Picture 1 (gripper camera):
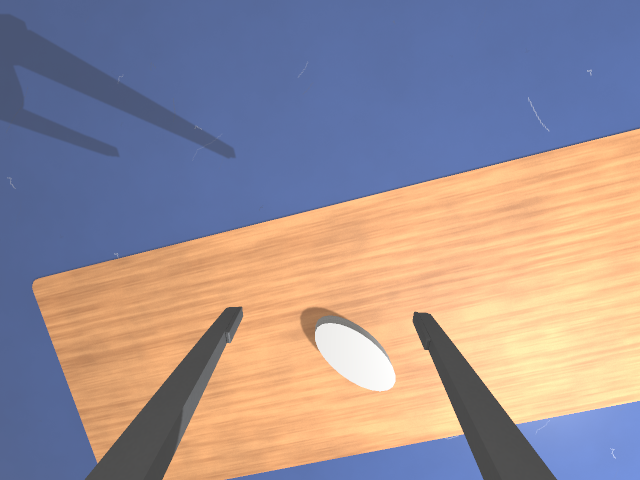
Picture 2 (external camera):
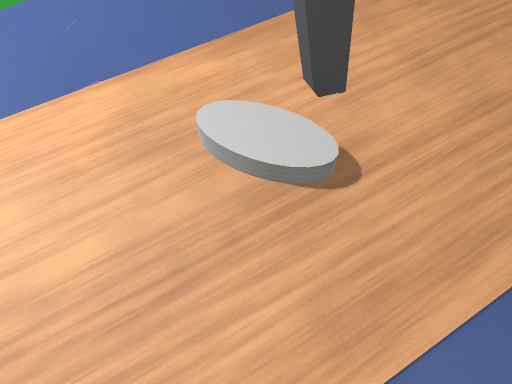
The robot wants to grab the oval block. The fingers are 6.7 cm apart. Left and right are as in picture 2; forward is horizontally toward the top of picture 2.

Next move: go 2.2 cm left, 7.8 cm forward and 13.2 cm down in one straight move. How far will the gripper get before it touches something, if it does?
About 11.6 cm
